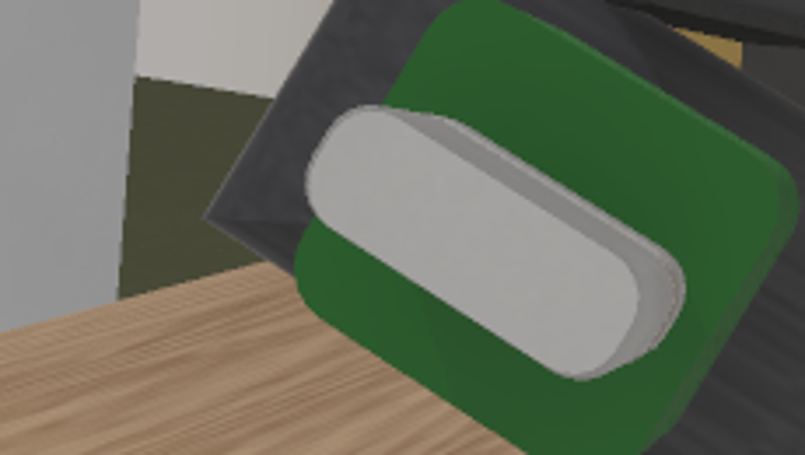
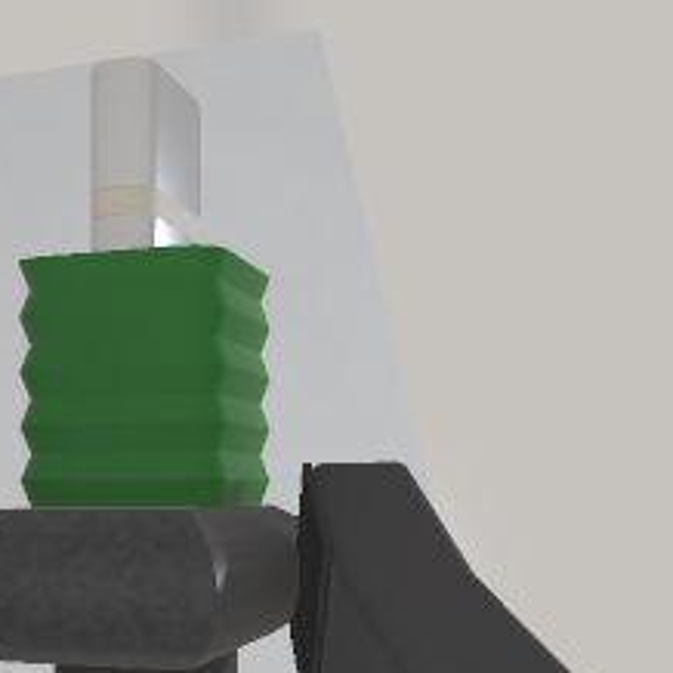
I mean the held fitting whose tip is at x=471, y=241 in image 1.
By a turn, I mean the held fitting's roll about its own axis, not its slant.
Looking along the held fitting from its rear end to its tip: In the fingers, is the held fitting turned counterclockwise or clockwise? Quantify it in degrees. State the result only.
Counterclockwise, 20 degrees
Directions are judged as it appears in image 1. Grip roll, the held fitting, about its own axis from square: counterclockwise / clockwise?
Clockwise
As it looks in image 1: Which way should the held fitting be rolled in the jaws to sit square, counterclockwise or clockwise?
Counterclockwise
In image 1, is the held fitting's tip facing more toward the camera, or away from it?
Toward
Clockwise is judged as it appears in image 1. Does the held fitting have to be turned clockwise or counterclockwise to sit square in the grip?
Counterclockwise
